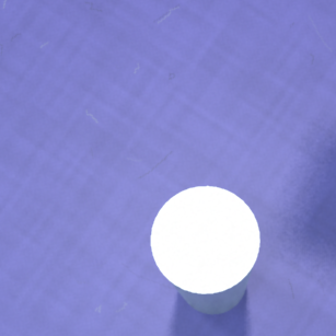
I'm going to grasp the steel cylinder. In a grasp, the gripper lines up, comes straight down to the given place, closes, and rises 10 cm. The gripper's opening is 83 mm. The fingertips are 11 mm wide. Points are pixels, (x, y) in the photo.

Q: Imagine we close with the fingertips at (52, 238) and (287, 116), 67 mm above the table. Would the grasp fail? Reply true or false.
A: true
